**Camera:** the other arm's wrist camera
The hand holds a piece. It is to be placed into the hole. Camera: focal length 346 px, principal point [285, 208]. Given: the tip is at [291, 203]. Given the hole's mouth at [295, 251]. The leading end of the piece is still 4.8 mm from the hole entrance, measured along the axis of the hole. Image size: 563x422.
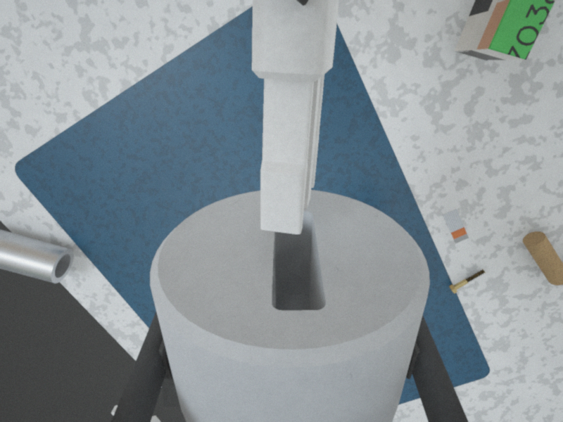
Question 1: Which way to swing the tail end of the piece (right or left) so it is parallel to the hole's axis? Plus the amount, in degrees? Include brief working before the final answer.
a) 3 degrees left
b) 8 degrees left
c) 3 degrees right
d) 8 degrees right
Tip at [291, 203]
30 mm back along its center line: [301, 52]
If it were straight, that would be at [292, 52]
The difference has a component of 8.3 px right
At about 5.61 px/mm, that's 8.3 / 5.61 = 1.5 mm
Its tail end leans asin(1.5 / 30) = 3° that way, so its tip points left
Final answer: a

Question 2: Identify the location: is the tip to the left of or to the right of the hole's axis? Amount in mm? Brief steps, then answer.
Tip at [291, 203], hole at [295, 251]
Gap along the axis ≈ 4.8 mm
Pushed straight in, it lands at [291, 222]
Its miss has a component of 5.0 px left
Scale that way ≈ 4.75 px/mm
Offset = 5.0 / 4.75 = 1.1 mm
Final answer: Left, 1.1 mm

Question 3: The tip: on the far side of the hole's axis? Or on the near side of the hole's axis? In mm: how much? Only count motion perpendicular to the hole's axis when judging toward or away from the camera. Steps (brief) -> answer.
Tip at [291, 203], hole at [295, 251]
Gap along the axis ≈ 4.8 mm
Pushed straight in, it lands at [291, 222]
Its miss has a component of 28.7 px to the far side
Scale that way ≈ 2.64 px/mm
Offset = 28.7 / 2.64 = 10.9 mm
Final answer: Far side, 10.9 mm

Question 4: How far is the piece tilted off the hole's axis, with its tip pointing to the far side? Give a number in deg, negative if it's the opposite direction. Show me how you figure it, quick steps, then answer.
If it were straight, the piece would be seen about 62° from end-on
It's seen about 66° from end-on
Its tail end leans 66 - 62 = 4° to the far side, so its tip points to the near side
Final answer: -4

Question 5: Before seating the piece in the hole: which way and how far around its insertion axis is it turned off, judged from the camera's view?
clockwise 10°

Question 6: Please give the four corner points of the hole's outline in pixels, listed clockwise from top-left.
[275, 211], [312, 211], [327, 310], [271, 310]

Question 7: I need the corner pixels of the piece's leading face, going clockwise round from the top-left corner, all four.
[285, 180], [314, 183], [300, 234], [260, 229]

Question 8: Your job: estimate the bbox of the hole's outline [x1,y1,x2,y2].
[271, 211, 327, 310]

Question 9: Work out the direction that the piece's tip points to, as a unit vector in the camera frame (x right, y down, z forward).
[-0.05, 0.91, 0.42]

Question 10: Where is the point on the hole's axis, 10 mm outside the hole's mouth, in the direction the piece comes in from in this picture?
[296, 206]

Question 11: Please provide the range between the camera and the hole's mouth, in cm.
6.9 cm

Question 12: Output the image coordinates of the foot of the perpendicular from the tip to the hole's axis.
[296, 230]
